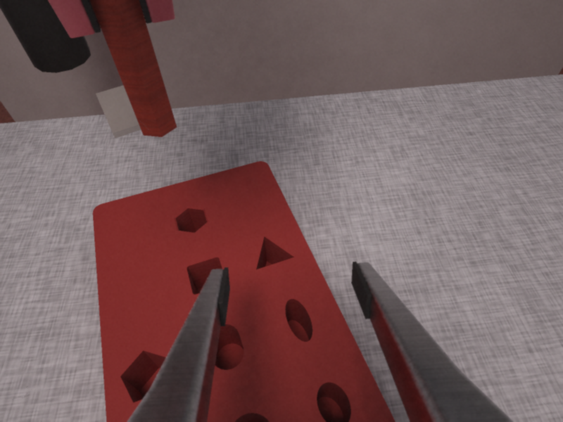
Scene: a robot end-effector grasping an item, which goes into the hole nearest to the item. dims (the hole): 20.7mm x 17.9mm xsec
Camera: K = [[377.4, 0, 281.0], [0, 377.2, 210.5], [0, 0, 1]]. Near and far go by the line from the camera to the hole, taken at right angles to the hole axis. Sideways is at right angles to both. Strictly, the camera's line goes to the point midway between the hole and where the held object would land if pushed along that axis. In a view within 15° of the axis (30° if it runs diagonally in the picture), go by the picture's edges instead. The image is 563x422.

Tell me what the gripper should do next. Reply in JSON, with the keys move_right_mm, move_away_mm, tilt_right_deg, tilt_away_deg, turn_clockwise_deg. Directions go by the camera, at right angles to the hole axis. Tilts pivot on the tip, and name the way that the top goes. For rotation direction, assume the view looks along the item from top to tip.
{"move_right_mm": -0.2, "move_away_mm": 0.2, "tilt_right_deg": 0, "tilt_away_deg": 0, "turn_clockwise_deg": 0}
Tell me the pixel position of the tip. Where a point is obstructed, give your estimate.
(158,125)
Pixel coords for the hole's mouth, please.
(190,219)
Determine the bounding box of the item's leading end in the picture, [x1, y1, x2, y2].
[141, 114, 176, 137]
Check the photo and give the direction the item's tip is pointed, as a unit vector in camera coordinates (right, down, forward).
[0.02, 0.63, 0.78]
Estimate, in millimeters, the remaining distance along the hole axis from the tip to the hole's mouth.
73.5 mm
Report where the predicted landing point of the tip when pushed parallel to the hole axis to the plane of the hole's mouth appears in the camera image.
(191,219)
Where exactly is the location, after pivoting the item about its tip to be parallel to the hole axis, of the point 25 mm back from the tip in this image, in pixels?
(142,78)
